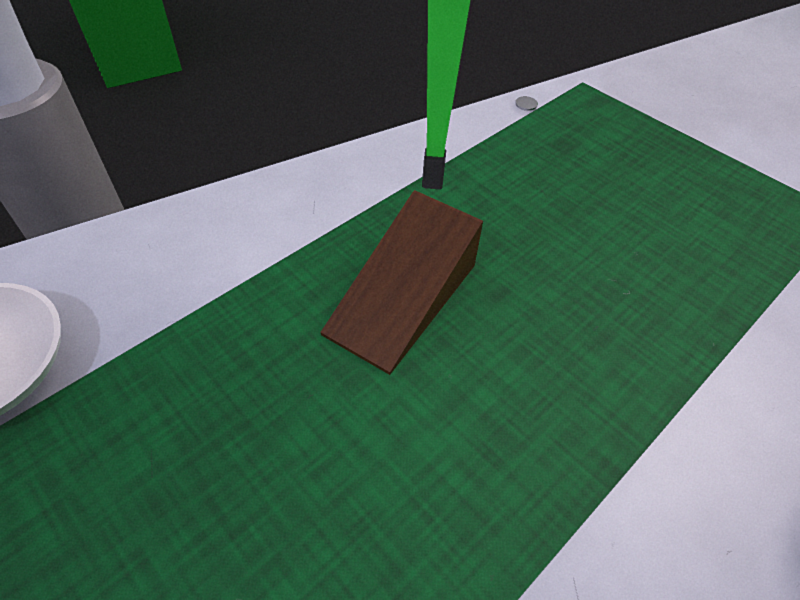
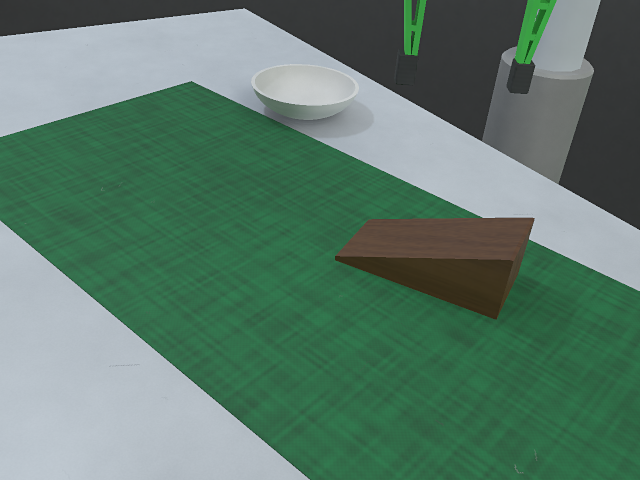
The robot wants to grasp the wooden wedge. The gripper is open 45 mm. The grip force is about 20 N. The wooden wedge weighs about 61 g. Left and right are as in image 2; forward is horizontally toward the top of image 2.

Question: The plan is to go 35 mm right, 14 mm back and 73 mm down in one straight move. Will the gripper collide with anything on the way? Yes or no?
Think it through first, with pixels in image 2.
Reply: Path of the gripper's tip: (460, 86) to (505, 233)
Height above the table: 118 mm to 44 mm
Nothing is in the way.
Answer: No
